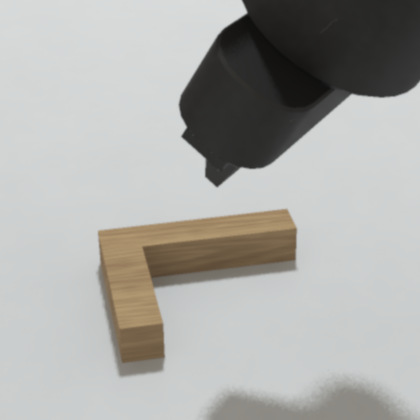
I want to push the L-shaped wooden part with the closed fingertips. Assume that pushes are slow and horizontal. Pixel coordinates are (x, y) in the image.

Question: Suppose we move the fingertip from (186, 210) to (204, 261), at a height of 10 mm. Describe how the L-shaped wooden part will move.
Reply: It slides, and turns clockwise by about 25° (seen from above).
